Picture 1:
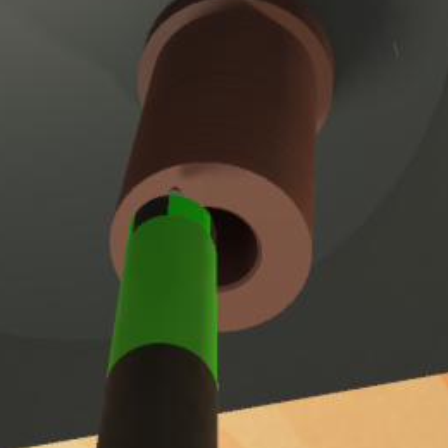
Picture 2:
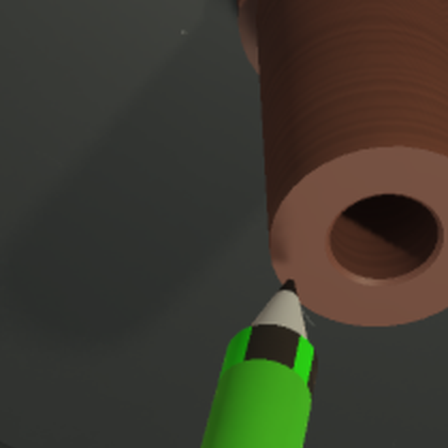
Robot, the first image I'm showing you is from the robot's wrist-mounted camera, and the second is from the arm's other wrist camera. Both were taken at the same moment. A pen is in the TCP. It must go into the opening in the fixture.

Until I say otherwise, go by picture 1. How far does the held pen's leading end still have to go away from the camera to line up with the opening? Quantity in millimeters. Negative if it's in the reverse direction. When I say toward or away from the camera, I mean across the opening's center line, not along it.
8.2
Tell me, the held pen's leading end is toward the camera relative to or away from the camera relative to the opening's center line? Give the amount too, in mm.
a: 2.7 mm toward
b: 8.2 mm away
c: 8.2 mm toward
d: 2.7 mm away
c
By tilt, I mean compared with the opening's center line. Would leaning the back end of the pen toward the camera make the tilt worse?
Yes
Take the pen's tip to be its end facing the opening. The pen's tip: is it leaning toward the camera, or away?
away
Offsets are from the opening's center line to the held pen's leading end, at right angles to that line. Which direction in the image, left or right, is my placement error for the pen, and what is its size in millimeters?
Left, 4.7 mm
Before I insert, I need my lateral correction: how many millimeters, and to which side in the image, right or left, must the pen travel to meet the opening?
4.7 mm, right
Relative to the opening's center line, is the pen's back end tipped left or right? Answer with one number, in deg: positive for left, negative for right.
-3
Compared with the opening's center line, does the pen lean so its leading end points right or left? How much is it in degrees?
Left, 3°
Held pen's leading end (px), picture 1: (175, 190)
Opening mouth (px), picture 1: (209, 250)
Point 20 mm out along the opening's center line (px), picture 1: (192, 365)
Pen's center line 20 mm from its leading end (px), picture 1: (169, 268)
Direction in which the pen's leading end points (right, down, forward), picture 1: [0.07, -0.32, 0.95]
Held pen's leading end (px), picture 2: (290, 282)
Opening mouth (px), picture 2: (384, 240)
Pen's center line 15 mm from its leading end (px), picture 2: (267, 379)
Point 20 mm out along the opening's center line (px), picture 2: (403, 387)
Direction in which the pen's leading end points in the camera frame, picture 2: [0.17, -0.65, 0.74]
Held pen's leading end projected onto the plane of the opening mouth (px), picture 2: (289, 265)
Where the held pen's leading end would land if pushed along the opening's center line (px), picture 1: (177, 178)
